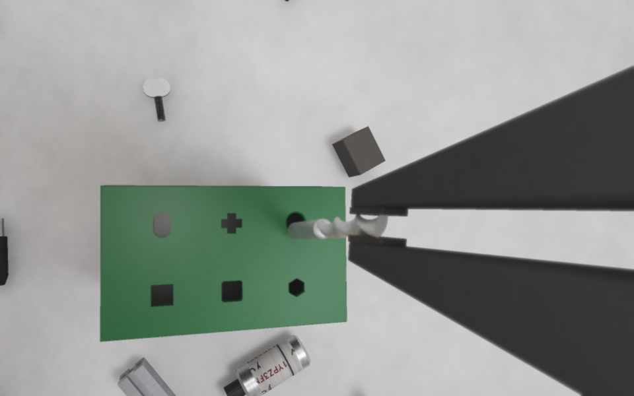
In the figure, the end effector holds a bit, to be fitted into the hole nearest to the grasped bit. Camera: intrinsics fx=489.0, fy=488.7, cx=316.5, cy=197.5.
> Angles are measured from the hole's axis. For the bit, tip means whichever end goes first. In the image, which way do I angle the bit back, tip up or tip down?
Tip up
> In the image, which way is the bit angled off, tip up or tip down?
Tip down
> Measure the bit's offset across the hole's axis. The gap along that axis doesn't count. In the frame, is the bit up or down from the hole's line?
It's down from the line in the frame.
